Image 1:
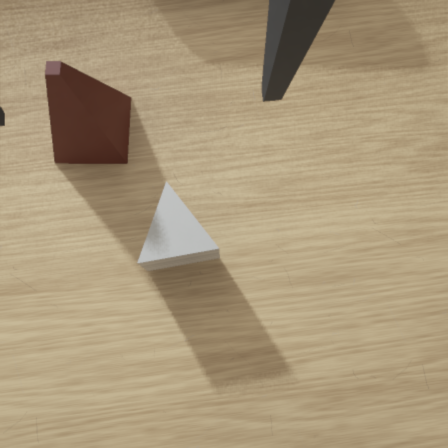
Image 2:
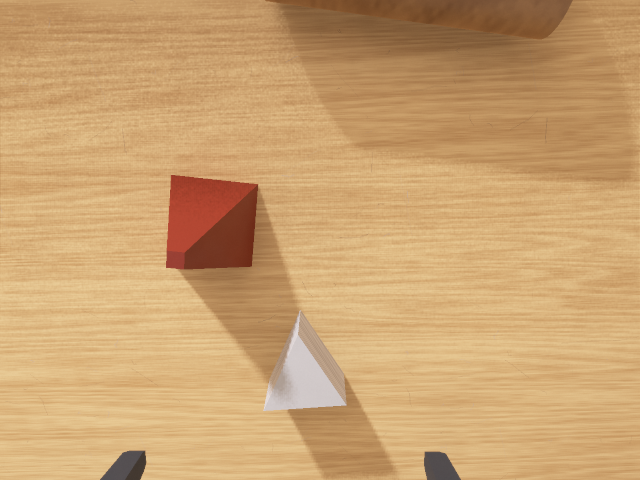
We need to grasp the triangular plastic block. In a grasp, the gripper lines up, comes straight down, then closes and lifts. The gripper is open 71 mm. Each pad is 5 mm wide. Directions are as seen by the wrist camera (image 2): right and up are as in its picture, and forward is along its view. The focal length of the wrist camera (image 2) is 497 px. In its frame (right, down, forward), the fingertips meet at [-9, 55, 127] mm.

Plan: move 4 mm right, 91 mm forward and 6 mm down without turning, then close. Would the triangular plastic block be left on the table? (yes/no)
no
